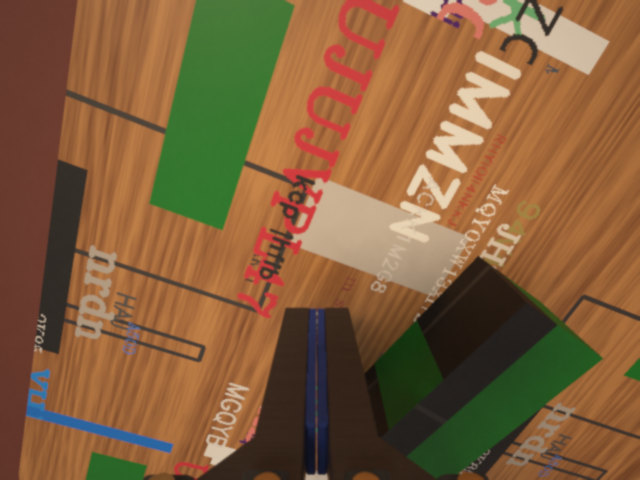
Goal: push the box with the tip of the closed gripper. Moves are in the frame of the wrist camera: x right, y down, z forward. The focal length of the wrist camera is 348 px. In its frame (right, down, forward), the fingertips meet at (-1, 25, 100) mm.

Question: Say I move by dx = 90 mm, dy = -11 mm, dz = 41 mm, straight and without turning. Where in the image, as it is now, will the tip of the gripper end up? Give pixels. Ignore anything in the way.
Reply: (540, 276)

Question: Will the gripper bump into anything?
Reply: Yes

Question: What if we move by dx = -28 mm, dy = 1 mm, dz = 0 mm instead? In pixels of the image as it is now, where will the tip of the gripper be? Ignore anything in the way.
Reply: (220, 330)

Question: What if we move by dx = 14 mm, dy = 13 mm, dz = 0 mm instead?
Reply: (365, 372)

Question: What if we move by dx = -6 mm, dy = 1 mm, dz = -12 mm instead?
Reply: (292, 343)
